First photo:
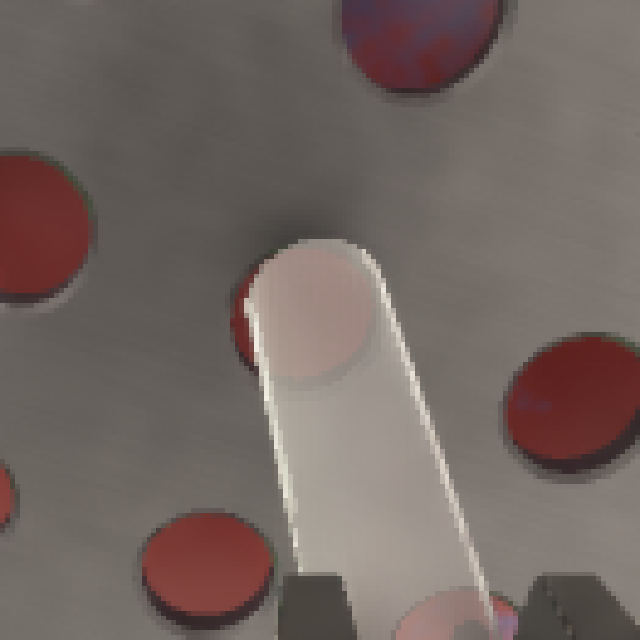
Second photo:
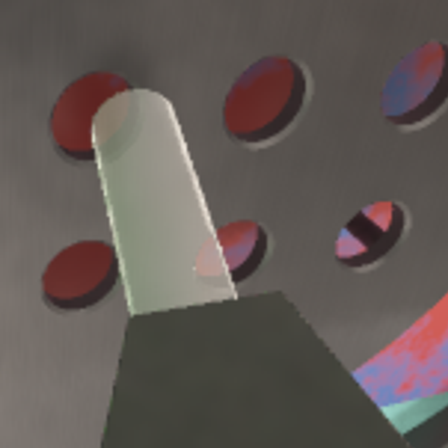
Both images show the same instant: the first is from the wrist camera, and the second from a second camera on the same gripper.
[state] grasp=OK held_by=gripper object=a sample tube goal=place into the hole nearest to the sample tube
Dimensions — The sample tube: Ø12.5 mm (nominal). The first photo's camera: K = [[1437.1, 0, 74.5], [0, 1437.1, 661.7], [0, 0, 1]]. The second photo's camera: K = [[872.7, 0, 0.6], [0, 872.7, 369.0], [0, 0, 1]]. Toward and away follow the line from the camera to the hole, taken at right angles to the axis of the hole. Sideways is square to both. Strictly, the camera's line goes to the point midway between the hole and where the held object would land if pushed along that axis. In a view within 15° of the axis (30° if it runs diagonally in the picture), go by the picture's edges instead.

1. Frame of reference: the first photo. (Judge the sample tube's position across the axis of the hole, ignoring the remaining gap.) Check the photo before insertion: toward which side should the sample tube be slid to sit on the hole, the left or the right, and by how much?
The left, 2 mm
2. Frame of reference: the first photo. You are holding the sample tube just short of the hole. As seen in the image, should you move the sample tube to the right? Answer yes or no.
No
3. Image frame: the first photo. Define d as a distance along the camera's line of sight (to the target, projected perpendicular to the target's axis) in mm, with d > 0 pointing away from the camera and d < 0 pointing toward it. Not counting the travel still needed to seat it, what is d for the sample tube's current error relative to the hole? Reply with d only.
-4
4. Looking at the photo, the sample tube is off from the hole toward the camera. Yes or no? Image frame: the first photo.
Yes
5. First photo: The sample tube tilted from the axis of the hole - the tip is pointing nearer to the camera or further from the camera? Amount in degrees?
Nearer, 15 degrees
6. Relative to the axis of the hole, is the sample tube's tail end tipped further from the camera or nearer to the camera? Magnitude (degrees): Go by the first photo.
Further, 15 degrees
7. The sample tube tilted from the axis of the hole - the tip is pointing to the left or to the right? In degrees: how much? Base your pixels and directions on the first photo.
0 degrees
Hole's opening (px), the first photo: (304, 324)
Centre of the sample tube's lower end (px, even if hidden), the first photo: (313, 295)
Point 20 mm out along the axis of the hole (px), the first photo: (320, 397)
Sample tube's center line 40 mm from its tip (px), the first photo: (390, 583)
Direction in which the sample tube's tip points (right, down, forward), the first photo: [-0.02, -0.70, 0.71]
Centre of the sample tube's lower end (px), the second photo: (132, 123)
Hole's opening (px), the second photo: (97, 120)
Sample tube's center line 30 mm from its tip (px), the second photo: (169, 256)
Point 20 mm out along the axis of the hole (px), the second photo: (149, 180)
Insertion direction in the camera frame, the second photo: [-0.27, -0.62, 0.74]
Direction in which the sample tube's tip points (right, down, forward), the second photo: [-0.05, -0.75, 0.66]
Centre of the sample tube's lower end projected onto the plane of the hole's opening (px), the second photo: (122, 112)
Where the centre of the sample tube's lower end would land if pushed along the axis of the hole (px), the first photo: (310, 283)
